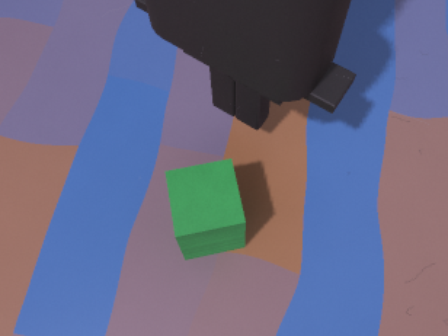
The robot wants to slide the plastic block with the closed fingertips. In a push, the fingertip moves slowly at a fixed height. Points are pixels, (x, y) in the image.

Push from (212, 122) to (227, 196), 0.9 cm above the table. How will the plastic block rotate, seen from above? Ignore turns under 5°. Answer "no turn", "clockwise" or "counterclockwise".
clockwise
